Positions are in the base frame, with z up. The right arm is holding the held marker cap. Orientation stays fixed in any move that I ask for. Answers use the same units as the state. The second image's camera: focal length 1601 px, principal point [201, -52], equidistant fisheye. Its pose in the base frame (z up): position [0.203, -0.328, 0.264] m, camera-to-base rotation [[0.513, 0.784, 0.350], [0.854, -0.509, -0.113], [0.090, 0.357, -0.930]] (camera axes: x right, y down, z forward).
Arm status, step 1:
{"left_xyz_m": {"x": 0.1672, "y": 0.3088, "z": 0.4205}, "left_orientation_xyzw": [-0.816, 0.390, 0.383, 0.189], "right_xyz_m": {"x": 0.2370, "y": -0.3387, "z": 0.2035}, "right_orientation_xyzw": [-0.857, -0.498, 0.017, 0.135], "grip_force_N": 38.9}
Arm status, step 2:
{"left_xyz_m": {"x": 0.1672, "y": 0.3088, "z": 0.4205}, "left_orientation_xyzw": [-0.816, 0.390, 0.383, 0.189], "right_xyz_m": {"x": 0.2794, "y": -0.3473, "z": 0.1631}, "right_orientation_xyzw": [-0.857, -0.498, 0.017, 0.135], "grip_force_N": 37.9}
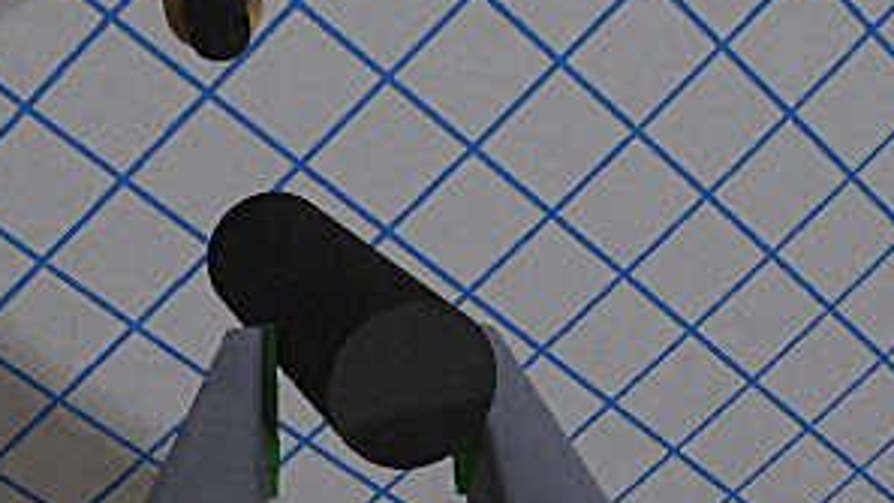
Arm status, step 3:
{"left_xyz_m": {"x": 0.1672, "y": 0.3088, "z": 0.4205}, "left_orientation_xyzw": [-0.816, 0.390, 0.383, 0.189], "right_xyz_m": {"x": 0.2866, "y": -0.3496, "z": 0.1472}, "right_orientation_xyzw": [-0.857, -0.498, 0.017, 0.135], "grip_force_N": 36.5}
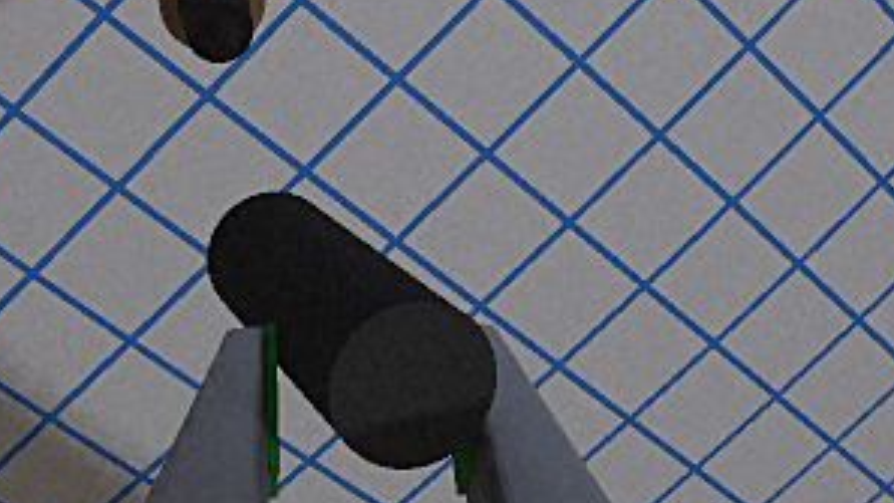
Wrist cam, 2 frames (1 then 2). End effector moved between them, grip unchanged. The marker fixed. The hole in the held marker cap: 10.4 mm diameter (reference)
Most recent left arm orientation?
[-0.816, 0.390, 0.383, 0.189]
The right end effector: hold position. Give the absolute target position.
{"x": 0.2866, "y": -0.3496, "z": 0.1472}
